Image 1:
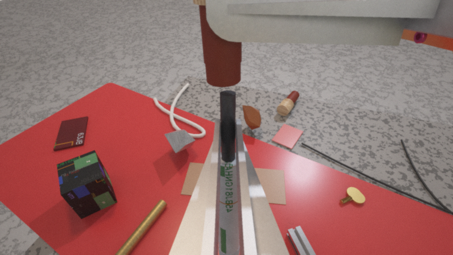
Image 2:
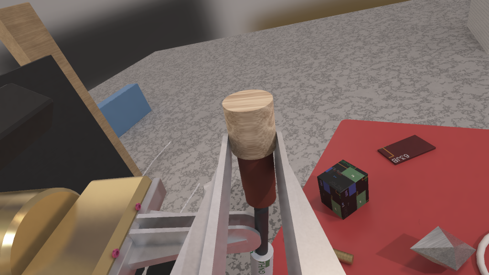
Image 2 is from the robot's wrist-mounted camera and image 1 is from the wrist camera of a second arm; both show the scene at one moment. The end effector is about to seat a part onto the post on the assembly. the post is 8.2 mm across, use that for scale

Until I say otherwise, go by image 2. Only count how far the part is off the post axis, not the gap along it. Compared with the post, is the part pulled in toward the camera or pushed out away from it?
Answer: Pushed out
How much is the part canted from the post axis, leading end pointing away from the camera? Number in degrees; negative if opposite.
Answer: -1
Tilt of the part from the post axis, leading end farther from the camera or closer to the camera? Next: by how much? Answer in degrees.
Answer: closer, 1 degree
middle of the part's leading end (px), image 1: [223, 80]
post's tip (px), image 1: [227, 93]
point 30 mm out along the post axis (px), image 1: [227, 30]
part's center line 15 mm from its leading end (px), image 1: [222, 49]
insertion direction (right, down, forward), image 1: [0.01, 0.88, 0.48]
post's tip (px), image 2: [261, 208]
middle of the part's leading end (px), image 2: [260, 197]
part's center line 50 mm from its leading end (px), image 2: [249, 118]
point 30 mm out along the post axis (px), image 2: [261, 167]
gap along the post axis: 0.0068 m
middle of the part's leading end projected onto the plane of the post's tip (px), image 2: [261, 205]
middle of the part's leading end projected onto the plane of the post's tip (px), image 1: [223, 93]
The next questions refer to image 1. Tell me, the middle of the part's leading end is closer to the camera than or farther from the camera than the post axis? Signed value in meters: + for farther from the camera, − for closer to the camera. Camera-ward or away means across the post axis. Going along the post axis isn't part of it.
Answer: -0.0002
